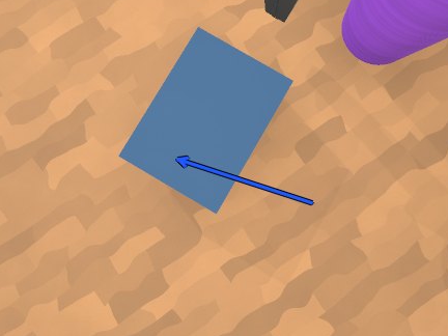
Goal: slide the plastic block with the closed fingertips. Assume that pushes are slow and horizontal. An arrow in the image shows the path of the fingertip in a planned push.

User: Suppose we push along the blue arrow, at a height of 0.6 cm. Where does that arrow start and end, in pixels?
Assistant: From (311, 202) to (178, 159)

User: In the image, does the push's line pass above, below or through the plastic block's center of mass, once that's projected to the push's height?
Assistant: Below it

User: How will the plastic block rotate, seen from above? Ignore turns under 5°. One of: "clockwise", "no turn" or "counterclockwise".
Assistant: clockwise
